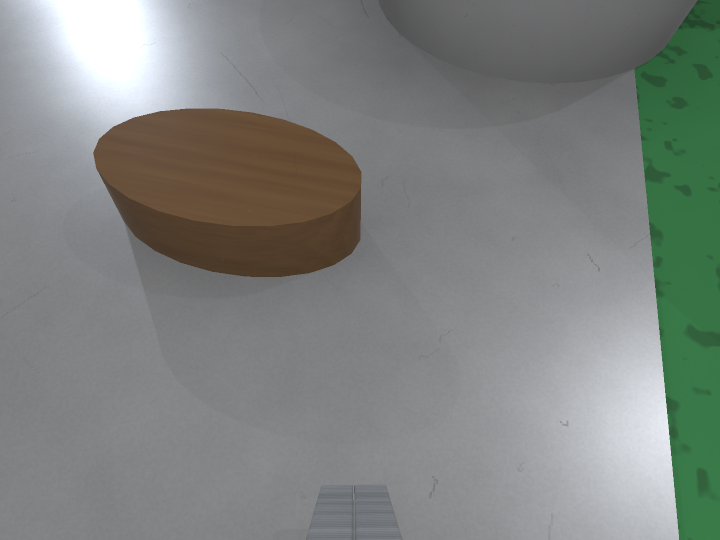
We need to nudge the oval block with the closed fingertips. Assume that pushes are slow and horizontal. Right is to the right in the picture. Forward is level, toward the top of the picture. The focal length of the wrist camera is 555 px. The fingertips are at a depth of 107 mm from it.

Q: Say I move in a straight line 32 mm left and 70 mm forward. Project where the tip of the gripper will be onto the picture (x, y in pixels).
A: [233, 215]

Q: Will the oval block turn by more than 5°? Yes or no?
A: No
